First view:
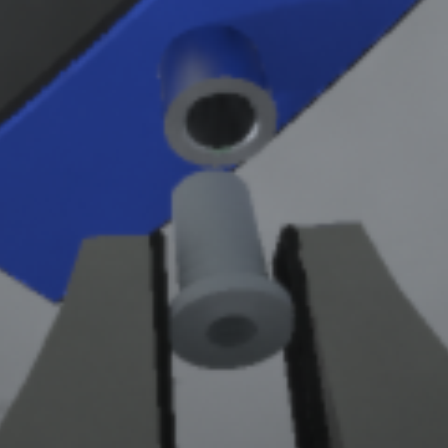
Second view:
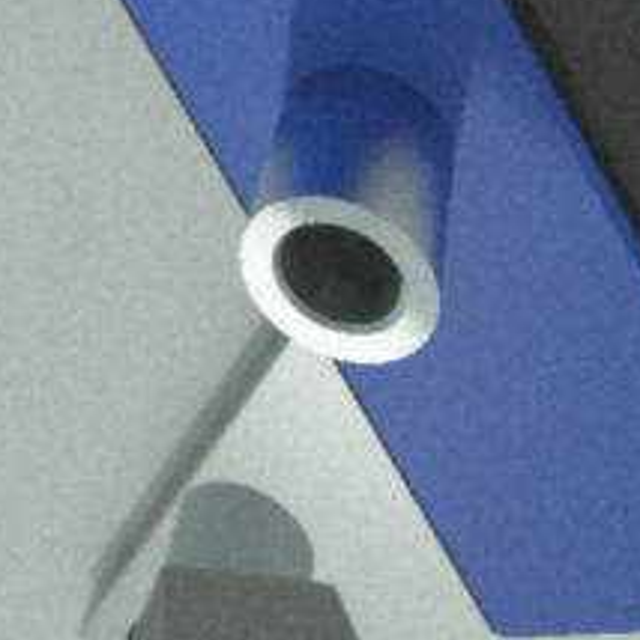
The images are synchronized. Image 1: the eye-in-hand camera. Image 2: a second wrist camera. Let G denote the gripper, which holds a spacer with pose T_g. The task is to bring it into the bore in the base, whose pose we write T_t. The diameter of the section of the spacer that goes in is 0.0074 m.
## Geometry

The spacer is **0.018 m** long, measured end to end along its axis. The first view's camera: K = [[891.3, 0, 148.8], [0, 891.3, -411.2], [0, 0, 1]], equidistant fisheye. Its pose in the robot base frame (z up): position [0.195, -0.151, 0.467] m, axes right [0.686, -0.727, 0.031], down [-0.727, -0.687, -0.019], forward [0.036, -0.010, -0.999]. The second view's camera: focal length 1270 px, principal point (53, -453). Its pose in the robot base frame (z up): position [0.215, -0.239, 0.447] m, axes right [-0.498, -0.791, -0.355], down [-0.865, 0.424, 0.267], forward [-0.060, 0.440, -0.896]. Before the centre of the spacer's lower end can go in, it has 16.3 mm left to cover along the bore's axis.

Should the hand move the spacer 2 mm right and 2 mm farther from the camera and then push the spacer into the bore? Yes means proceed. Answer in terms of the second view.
No. That move goes the wrong way. Shift the spacer 2 mm right and 2 mm closer to the camera. Then slide it straight in.
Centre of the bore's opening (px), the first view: (220, 123)
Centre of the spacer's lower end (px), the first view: (210, 199)
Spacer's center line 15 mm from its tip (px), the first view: (227, 304)
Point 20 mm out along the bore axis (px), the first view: (243, 234)
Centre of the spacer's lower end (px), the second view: (245, 537)
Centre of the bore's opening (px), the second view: (337, 280)
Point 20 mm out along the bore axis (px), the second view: (275, 594)
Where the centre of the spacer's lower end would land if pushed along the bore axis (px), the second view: (300, 296)
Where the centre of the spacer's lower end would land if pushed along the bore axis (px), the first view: (196, 112)
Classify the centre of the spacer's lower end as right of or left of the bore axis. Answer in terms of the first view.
Left
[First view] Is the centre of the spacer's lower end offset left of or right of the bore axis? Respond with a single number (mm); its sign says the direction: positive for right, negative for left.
-2
